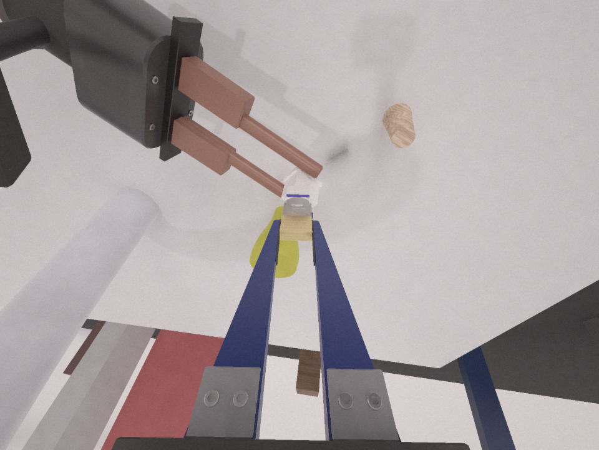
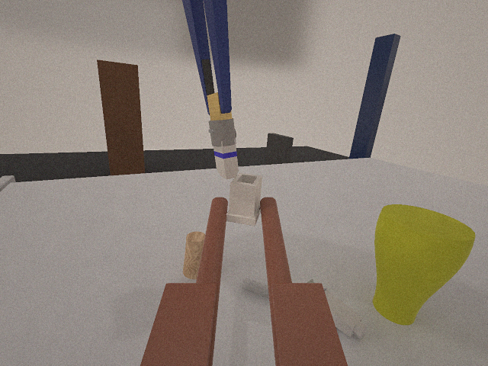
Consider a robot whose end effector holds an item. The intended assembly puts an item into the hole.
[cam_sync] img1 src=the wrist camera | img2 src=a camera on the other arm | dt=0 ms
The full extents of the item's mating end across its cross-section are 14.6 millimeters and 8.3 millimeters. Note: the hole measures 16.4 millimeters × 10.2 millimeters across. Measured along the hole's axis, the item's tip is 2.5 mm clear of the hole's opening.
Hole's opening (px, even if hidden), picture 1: (299, 201)
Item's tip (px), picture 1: (298, 189)
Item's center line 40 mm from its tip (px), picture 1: (296, 227)
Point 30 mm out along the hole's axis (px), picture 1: (293, 232)
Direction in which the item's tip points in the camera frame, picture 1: [0.04, -0.65, 0.76]
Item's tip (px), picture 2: (228, 176)
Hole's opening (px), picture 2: (247, 178)
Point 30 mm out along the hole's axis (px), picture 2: (250, 130)
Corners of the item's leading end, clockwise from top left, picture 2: (220, 176), (229, 174), (236, 177), (226, 179)
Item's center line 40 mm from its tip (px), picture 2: (219, 107)
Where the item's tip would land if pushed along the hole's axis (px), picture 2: (227, 180)
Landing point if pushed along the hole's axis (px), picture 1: (298, 187)
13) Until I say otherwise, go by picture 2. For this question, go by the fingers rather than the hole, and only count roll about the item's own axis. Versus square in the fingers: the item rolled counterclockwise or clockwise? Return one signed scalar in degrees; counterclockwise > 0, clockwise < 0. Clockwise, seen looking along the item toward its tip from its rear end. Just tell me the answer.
0
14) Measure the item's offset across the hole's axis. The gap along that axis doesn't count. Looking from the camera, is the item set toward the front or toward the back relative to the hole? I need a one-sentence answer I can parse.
It is set toward the front.
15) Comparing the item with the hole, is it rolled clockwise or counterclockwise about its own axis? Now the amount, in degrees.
Counterclockwise, 40 degrees
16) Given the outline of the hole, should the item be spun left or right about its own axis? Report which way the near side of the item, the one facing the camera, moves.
Left
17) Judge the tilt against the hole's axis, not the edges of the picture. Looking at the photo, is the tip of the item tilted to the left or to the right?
To the right.
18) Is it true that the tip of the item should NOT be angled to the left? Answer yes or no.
no
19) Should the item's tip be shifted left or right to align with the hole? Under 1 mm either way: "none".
Right
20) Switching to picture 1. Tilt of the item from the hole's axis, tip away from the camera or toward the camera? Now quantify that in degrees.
Away, 8 degrees
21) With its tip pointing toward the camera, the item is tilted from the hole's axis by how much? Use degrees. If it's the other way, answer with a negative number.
-8
